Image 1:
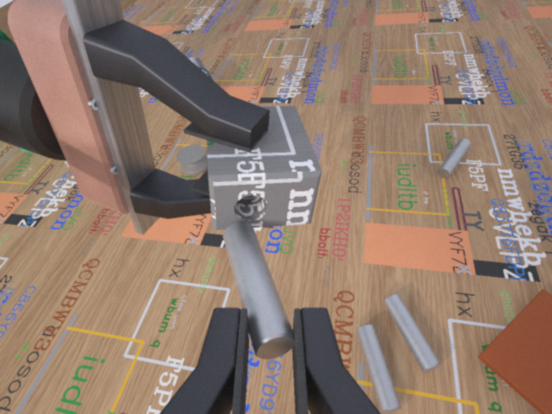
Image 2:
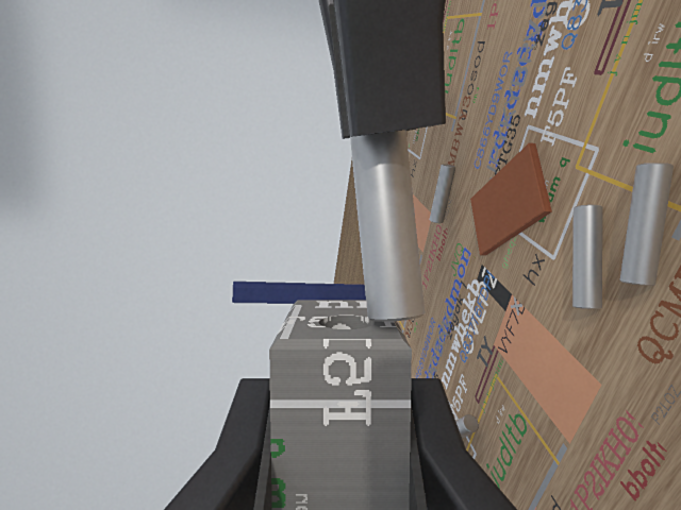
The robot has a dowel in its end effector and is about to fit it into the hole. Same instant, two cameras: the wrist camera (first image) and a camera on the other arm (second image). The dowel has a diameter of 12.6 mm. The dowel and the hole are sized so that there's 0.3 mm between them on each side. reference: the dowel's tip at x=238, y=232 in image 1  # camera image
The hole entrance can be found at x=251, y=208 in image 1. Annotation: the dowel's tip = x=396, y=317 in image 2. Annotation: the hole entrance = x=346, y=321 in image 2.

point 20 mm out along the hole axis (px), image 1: x=257, y=249
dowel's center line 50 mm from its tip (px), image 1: x=276, y=348
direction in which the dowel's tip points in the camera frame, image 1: [-0.30, -0.60, 0.74]
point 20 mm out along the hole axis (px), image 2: x=346, y=236
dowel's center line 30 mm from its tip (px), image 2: x=382, y=183
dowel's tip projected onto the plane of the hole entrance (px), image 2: x=396, y=327
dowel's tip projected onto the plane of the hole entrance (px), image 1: x=238, y=228
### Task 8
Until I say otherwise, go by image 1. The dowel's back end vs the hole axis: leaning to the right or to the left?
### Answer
right
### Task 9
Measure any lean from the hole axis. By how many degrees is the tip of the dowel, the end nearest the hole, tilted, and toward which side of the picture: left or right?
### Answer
8° to the left
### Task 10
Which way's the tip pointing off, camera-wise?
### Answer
Away from the camera.
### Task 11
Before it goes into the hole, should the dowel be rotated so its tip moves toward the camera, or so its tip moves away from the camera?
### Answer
It should be rotated so its tip moves toward the camera.
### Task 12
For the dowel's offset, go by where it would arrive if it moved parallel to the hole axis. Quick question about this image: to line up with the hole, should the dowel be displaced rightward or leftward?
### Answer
It should be displaced rightward.
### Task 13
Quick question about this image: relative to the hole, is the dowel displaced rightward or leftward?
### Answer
It's displaced leftward.
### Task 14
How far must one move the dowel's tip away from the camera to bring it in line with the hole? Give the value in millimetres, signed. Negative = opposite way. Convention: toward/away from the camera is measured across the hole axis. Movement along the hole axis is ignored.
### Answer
-10.4
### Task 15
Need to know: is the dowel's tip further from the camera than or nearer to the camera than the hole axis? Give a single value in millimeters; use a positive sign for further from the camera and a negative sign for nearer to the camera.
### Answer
10.4
